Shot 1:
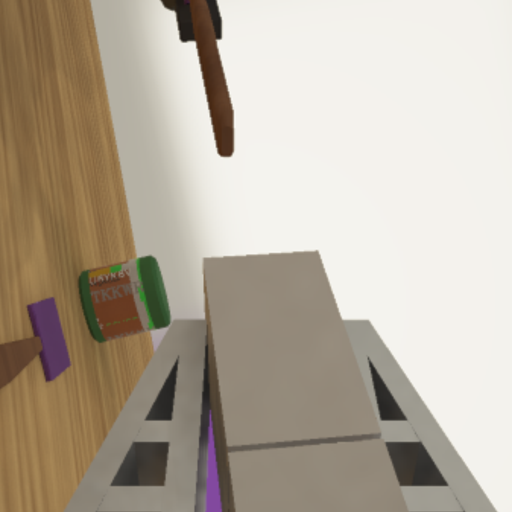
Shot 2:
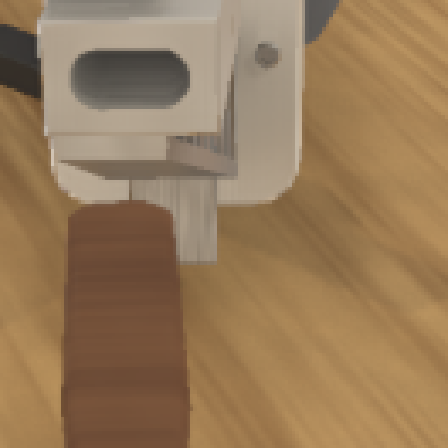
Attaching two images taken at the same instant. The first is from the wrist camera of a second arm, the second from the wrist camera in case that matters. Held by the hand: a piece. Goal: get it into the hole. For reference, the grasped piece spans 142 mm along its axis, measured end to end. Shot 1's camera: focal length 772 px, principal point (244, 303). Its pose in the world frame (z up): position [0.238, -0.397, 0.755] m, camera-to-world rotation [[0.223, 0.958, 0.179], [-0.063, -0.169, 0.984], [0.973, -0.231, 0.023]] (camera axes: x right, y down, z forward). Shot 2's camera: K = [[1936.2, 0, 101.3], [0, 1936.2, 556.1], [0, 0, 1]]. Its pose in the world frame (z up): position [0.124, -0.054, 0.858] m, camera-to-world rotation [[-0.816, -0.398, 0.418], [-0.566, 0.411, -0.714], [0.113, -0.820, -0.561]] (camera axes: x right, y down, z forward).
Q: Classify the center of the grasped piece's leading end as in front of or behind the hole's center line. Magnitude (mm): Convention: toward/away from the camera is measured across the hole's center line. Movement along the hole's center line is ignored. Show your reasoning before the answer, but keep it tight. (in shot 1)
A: Shot 1: leading end at (227, 142), hole at (259, 321)
Shot 2: leading end at (120, 210), hole at (129, 79)
Let g be the gap along the axis, d the offset away from shot 1's camera, and s the offset to the right in shot 1
s ≈ 1.1 mm
In shot 1 it looks 37.0 mm out along the axis: 0.64 g - 0.77 d + 0.01 s = 37.0
In shot 2 it looks 3.9 mm across the axis (right is positive): -0.98 d - 0.18 s = 3.9
Solving: g = 52.8 mm, d = -4.2 mm
Answer: In front, 4.2 mm
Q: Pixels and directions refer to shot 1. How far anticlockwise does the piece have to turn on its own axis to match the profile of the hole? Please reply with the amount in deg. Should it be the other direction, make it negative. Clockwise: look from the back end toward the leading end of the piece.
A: 1
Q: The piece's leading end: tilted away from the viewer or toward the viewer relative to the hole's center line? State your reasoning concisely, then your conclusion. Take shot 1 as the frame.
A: Leading end at (227, 142)
50 mm back along its center line: (203, 33)
If it were straight, that would be at (208, 55)
The difference has a component of 23.0 px toward the viewer
At about 3.95 px/mm, that's 23.0 / 3.95 = 5.8 mm
Its back end leans asin(5.8 / 50) = 7° that way, so its leading end points away from the viewer
Answer: Away
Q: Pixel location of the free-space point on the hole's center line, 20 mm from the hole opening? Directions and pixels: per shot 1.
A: (244, 249)
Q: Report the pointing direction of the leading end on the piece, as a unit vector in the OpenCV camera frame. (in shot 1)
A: [0.14, 0.69, -0.71]
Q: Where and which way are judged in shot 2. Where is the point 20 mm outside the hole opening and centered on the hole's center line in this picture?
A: (114, 124)
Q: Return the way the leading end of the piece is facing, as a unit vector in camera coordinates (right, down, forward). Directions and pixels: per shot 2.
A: [0.00, -0.53, 0.85]
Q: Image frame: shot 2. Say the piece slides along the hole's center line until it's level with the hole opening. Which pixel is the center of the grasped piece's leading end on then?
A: (159, 76)
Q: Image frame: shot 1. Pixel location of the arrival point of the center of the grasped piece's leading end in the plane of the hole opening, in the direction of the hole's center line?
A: (262, 298)
